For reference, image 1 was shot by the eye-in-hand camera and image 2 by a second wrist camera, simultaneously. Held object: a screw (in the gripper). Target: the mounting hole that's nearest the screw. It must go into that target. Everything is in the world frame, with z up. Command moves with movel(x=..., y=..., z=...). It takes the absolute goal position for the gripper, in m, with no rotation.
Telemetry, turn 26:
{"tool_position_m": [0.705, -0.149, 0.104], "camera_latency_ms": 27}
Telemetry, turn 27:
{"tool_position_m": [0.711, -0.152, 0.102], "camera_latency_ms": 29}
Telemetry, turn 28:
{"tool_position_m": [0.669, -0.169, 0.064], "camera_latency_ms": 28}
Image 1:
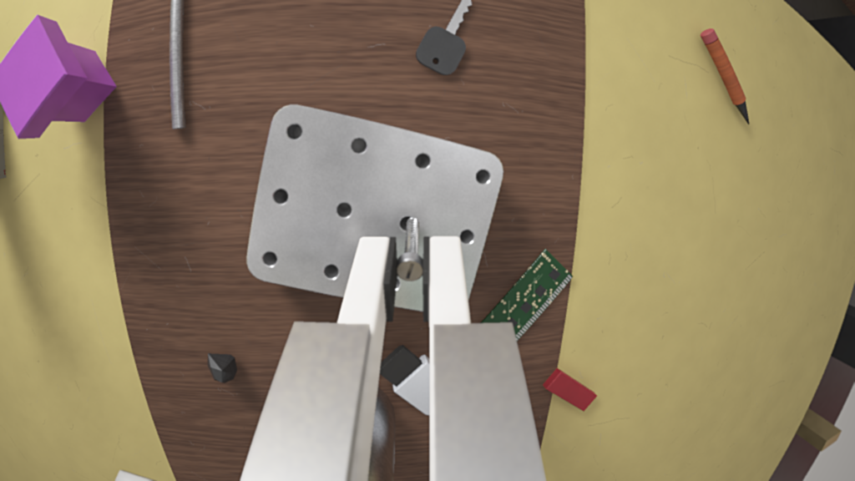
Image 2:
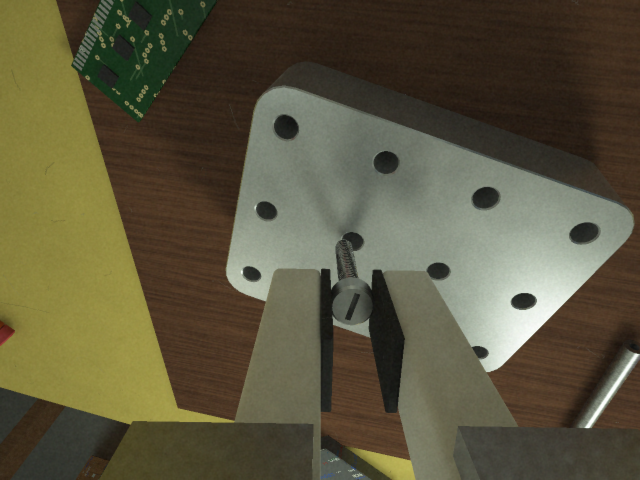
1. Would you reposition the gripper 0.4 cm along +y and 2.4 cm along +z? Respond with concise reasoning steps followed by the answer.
Now at [0.669, -0.169, 0.064]
Move by [0.000, 0.004, 0.024]
x: 0.669 + 0.000 = 0.669
y: -0.169 + 0.004 = -0.165
z: 0.064 + 0.024 = 0.088
Final answer: movel(x=0.669, y=-0.165, z=0.088)
